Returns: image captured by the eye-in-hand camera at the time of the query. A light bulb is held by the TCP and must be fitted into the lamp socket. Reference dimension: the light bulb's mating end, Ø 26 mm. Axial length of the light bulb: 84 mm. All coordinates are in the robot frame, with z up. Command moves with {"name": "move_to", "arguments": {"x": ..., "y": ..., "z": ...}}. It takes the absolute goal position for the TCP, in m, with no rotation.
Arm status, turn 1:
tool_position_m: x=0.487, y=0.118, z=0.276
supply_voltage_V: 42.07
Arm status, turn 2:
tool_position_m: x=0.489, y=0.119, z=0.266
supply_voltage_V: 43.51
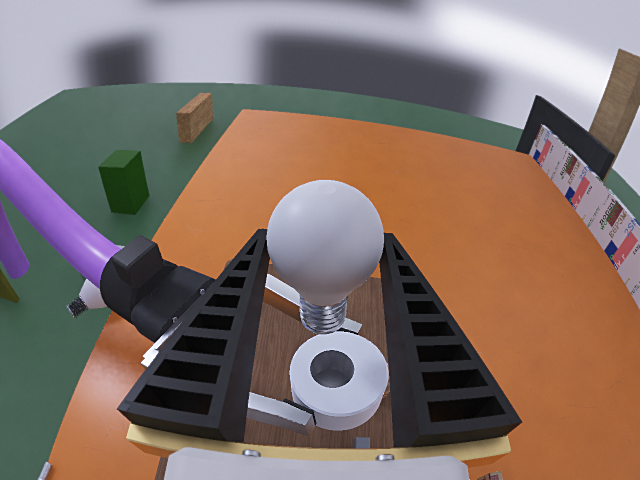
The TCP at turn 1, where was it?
x=0.487, y=0.118, z=0.276

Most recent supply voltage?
43.51 V

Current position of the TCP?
x=0.489, y=0.119, z=0.266
